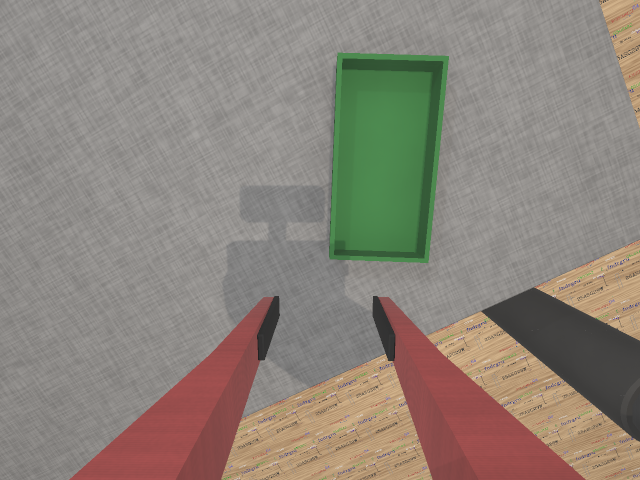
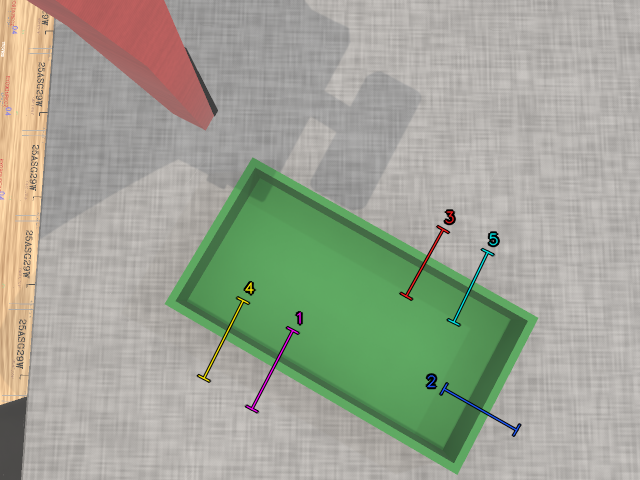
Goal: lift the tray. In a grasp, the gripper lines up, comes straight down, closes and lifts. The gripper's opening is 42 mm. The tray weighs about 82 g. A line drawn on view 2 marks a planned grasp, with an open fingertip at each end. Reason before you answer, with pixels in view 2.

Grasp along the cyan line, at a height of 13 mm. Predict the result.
Open fingertips: (453, 322) and (487, 252)
Way in: clear.
The fingers overlap it by 14 mm from their tips.
Width at the pads: 3 mm
Once gripped, the pads press on it head-on.
Weight: about 82 g
Center of mass: (349, 310), 65 mm horizontally from the middle of where it's gripped
The pads can hold that.
Answer: It's held firmly, and lifts cleanly.
